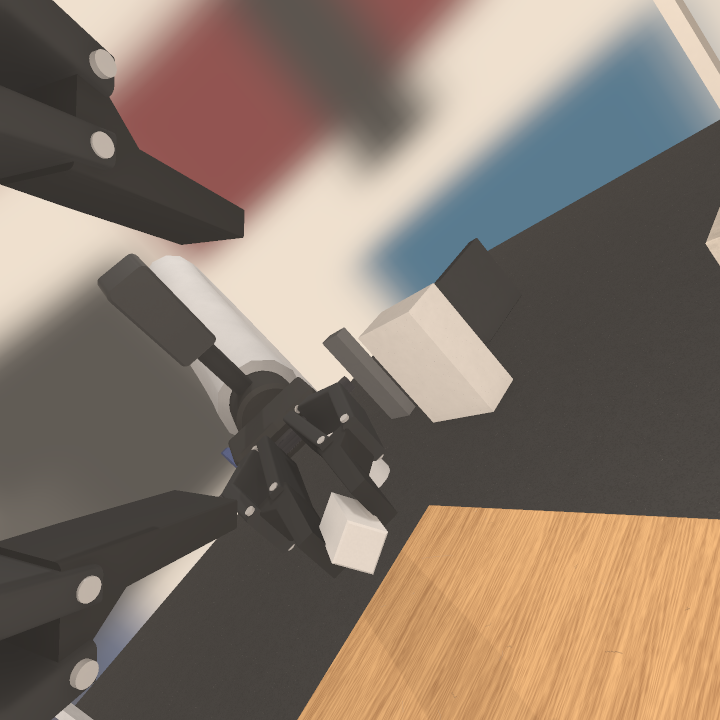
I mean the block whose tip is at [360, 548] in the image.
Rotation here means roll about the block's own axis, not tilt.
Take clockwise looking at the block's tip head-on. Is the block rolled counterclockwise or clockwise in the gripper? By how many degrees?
Counterclockwise, 27°
